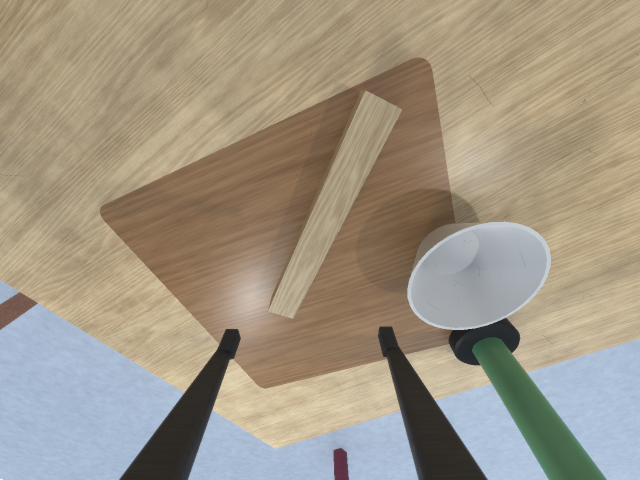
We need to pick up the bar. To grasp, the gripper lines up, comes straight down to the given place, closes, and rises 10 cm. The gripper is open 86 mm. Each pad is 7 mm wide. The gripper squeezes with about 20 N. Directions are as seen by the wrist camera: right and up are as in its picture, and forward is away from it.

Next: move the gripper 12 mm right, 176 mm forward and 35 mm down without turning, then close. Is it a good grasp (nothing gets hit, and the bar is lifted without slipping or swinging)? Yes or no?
No
